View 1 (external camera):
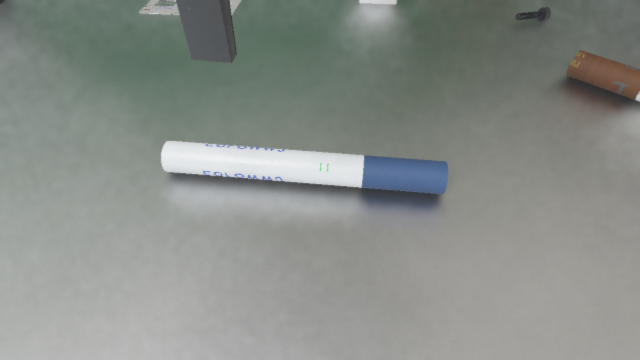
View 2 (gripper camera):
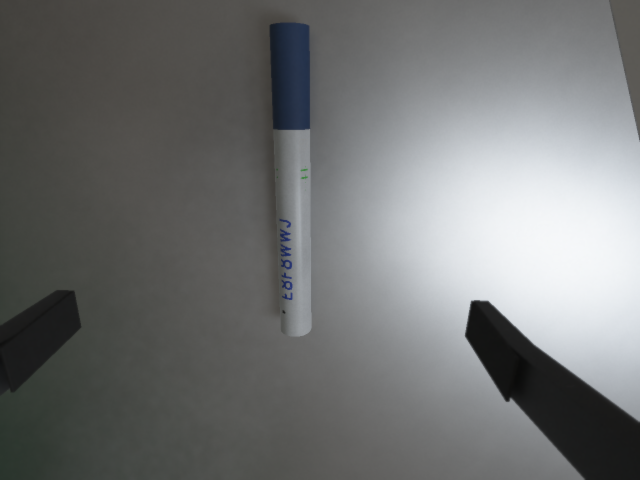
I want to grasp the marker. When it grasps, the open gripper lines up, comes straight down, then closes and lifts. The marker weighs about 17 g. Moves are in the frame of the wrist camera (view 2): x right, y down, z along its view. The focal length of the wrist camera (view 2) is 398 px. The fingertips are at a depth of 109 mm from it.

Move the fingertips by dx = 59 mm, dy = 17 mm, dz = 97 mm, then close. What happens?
A finger hits the marker on the way in.
